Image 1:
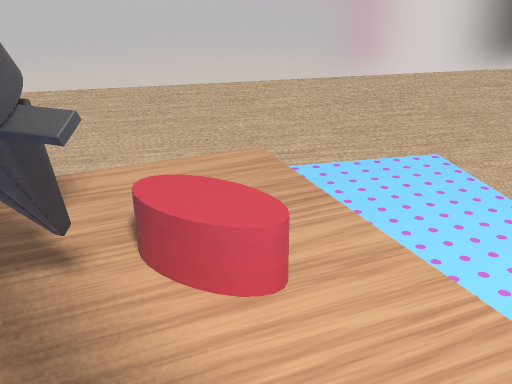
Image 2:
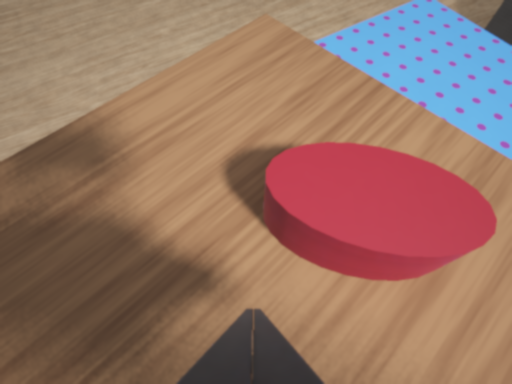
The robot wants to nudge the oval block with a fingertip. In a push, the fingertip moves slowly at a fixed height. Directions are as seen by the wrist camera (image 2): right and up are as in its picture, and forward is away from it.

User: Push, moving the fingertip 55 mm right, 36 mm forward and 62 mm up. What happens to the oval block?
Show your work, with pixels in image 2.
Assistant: The push goes from [253, 317] to [358, 172].
In image 2, it goes mostly up.
The center of mass is at [362, 212]. Projected to the push's height, it's at [373, 198].
The push's line passes left of the center of mass.
Pushing up, left of the center of mass, turns it clockwise.
Answer: It slides, and turns clockwise by about 30° (seen from above).

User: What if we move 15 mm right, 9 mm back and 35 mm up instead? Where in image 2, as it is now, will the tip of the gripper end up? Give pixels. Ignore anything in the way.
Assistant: [293, 235]

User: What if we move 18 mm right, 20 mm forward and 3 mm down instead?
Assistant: [291, 306]

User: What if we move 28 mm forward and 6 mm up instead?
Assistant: [253, 283]

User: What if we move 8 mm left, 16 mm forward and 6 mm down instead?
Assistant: [236, 316]

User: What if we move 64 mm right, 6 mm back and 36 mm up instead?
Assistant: [416, 231]

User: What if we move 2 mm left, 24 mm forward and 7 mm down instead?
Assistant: [249, 311]
